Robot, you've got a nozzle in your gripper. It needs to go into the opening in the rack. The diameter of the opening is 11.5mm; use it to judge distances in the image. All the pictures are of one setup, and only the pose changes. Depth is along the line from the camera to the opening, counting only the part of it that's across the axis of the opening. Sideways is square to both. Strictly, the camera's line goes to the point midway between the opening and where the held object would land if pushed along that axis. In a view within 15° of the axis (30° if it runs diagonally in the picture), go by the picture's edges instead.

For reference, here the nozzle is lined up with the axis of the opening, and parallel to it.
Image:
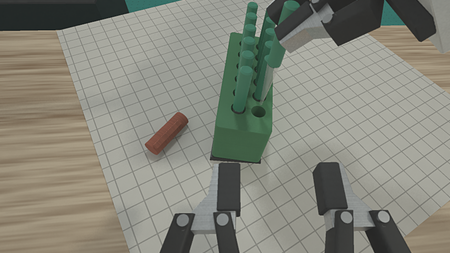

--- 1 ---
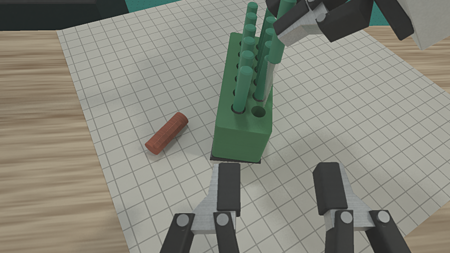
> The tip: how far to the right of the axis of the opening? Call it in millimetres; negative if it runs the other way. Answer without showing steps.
2.3
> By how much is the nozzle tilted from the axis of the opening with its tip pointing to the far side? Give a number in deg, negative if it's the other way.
-9
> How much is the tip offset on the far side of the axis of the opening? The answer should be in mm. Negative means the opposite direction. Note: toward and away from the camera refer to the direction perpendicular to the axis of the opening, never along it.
1.5
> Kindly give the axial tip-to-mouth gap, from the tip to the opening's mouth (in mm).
5.3 mm

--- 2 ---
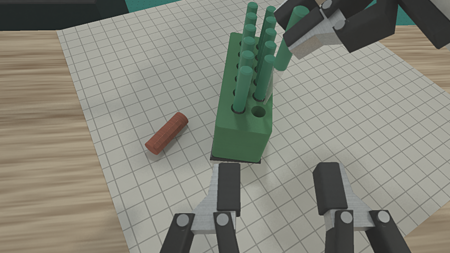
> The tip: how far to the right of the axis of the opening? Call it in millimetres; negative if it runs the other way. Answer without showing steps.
2.4
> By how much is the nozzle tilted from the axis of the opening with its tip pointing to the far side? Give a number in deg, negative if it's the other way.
4
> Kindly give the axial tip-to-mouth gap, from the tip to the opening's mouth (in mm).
9.8 mm

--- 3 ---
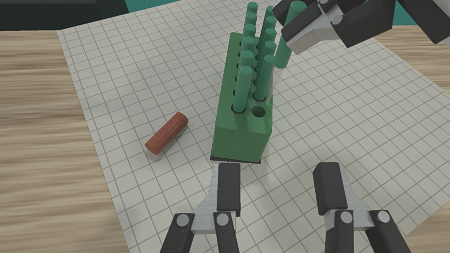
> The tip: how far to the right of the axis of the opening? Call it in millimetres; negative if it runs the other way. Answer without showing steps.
3.9
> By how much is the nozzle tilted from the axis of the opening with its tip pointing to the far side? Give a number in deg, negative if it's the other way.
2
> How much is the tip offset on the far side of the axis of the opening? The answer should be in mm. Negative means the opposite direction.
-0.1
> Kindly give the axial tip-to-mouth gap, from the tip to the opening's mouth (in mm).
10.9 mm

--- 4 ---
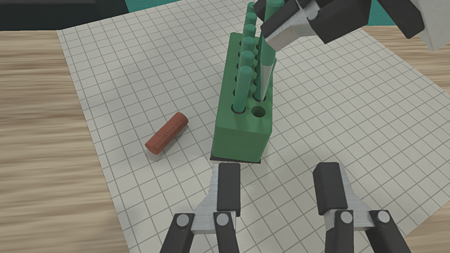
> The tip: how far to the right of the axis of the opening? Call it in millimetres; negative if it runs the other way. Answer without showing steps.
-0.1
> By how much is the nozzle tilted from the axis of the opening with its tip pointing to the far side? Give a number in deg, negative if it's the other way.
5
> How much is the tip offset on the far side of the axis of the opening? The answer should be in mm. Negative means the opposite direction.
0.0
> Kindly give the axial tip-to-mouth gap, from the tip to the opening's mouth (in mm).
11.8 mm

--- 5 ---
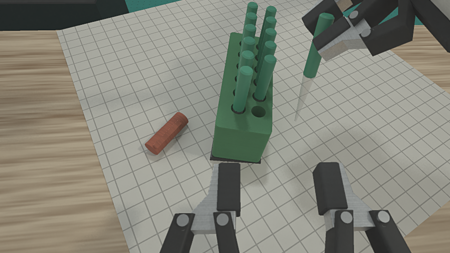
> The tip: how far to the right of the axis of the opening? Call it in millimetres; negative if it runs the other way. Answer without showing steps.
29.0
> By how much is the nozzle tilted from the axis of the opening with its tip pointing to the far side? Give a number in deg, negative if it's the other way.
-12
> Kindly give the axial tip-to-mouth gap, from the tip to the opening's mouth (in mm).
1.7 mm

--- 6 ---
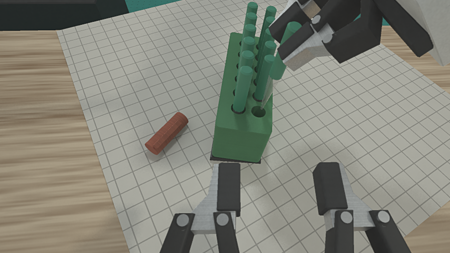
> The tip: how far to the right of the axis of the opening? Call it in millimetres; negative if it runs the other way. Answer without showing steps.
1.5
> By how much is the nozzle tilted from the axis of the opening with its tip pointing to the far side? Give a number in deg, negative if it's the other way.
5
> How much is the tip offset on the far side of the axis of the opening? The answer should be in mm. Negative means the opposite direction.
3.4
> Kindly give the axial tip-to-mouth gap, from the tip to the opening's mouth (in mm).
0.2 mm

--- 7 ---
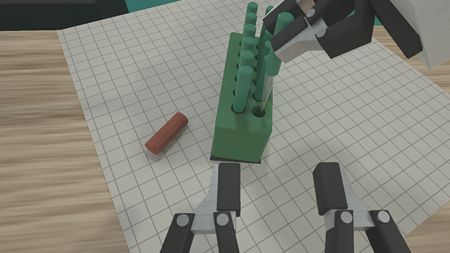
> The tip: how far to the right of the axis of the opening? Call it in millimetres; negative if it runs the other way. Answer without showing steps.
2.0
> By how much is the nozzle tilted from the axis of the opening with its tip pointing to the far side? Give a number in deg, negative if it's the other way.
1
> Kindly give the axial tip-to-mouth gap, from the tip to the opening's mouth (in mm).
2.4 mm
